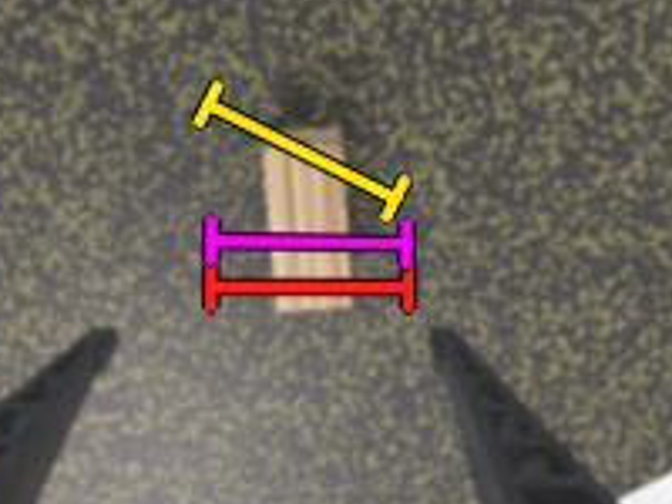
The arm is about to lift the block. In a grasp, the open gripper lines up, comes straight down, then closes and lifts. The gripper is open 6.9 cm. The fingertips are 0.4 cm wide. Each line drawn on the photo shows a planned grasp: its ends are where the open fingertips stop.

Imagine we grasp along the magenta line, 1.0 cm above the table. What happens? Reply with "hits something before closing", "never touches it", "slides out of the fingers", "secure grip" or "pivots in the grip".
secure grip
